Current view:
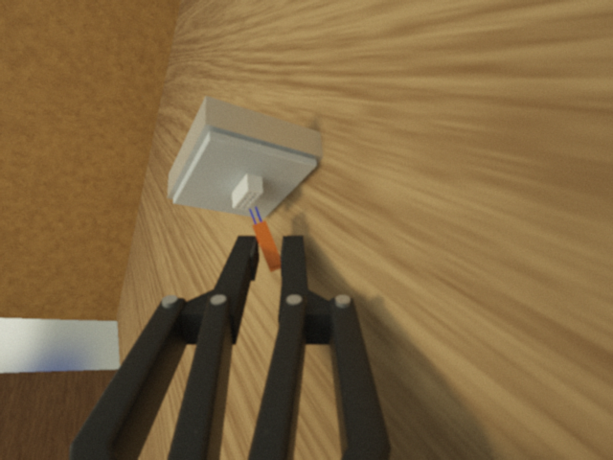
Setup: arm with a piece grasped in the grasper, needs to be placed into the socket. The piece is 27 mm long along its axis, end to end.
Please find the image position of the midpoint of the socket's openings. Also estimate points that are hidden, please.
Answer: (247, 200)

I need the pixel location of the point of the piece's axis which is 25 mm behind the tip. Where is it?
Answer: (274, 264)

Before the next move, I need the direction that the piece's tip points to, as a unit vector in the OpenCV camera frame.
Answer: [-0.38, -0.91, 0.15]

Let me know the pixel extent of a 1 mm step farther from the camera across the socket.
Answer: 1.1

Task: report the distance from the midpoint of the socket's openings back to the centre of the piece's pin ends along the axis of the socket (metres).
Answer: 0.0067 m

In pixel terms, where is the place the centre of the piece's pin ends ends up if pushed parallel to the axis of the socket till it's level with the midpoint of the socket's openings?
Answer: (253, 198)

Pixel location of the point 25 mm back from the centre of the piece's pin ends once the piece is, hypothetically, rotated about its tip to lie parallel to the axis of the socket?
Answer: (256, 265)

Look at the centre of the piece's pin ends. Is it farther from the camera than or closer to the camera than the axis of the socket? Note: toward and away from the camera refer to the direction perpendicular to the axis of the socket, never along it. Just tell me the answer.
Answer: closer

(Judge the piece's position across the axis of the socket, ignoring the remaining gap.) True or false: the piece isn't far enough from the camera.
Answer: True

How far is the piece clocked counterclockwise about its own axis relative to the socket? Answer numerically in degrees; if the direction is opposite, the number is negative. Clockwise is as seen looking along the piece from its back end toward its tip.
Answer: 31

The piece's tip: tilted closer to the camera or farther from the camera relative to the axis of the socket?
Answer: closer

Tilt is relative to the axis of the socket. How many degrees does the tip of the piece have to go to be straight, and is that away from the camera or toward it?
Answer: 13°, away from the camera

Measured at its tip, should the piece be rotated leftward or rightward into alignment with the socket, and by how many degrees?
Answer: Rightward, 18°
